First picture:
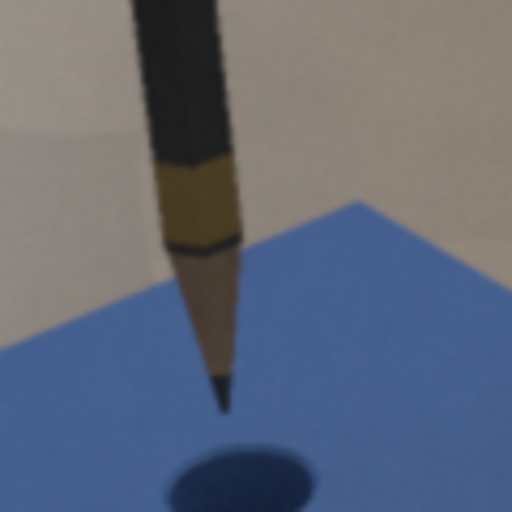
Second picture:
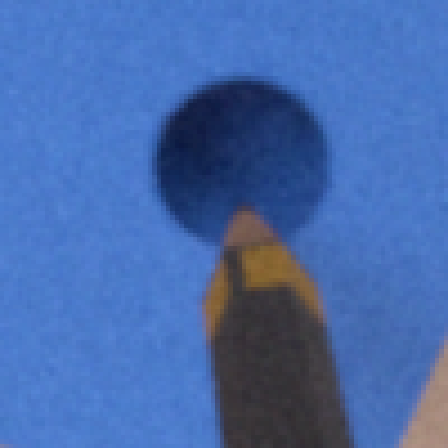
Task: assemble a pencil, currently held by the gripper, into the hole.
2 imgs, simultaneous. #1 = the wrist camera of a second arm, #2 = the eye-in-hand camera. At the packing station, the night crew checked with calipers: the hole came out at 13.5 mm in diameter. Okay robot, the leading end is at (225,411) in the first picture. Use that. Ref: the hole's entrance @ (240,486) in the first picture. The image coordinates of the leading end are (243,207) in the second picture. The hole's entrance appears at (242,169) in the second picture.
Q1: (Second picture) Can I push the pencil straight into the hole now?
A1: Yes. It's lined up and straight, so guide it straight in.
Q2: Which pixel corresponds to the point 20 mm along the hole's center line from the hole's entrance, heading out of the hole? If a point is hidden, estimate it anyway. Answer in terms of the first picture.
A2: (216,302)
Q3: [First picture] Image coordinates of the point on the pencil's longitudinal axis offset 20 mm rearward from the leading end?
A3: (201,220)
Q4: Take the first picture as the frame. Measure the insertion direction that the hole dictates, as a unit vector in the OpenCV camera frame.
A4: [0.17, 0.83, 0.54]
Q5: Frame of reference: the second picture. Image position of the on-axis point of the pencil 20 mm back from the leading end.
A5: (260,299)
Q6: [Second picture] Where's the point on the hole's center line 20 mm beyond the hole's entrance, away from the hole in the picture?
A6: (257,254)
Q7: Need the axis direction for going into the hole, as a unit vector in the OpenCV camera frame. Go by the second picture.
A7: [-0.09, -0.54, 0.84]
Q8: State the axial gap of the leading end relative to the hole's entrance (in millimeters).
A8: 8
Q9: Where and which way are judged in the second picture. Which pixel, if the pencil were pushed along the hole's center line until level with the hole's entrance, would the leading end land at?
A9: (237,173)
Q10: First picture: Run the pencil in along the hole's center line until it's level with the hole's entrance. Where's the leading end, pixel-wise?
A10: (234,487)
